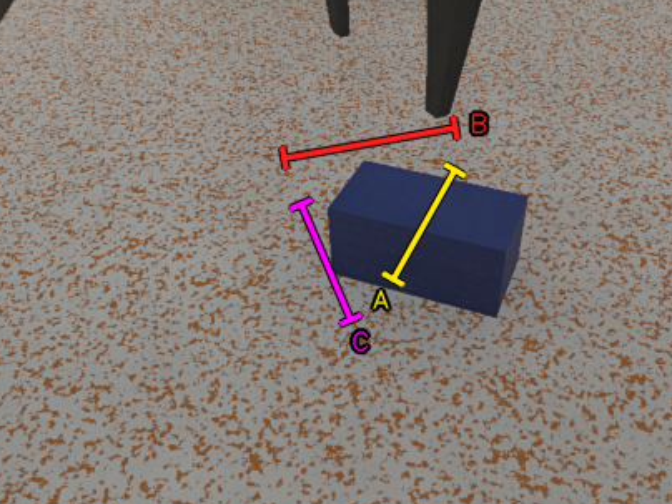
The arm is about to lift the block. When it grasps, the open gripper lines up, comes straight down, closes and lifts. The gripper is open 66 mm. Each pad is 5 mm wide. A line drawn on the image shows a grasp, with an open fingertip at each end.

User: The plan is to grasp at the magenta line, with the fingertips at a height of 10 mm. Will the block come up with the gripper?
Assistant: No
